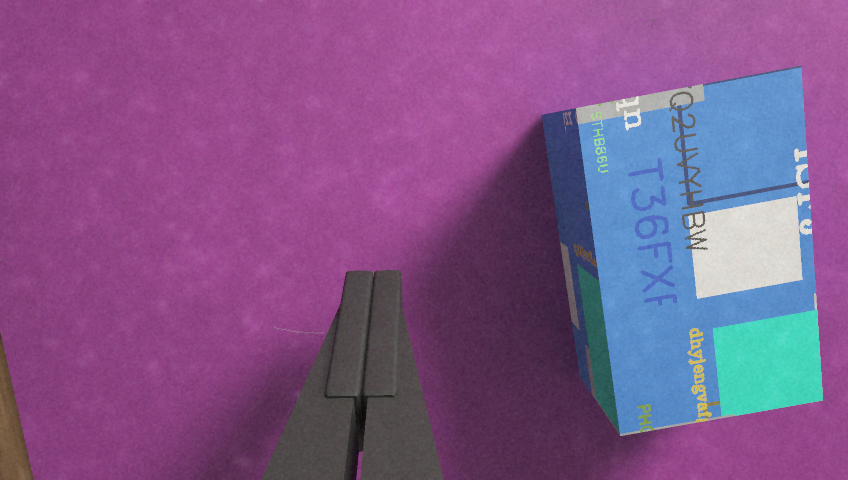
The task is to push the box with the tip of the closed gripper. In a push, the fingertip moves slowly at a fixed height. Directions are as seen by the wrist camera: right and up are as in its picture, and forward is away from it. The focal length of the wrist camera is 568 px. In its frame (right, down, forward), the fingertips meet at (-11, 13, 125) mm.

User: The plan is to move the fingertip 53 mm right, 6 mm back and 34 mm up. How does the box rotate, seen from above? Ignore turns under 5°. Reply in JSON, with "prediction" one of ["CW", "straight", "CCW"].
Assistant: {"prediction": "CW"}
